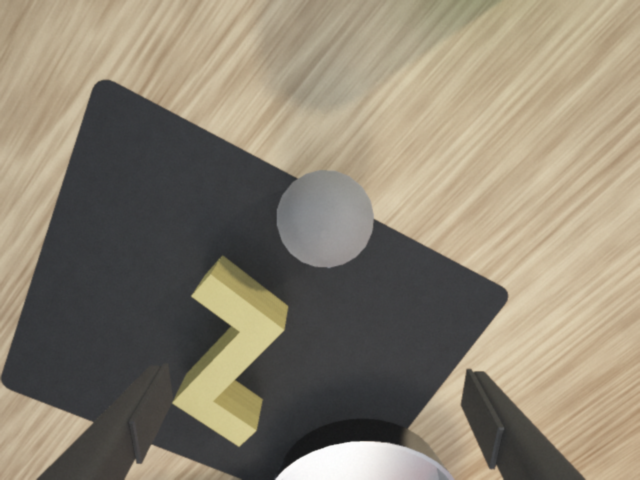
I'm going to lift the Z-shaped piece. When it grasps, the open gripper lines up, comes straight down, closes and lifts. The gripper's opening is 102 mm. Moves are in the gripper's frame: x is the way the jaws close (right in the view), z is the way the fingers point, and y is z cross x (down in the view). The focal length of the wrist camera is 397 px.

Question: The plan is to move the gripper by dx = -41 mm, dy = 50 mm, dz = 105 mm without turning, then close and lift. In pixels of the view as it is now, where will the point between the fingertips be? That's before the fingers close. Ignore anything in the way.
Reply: (253, 335)

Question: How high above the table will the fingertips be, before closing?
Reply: 36 mm

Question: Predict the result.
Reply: The fingers miss it, and close on air.
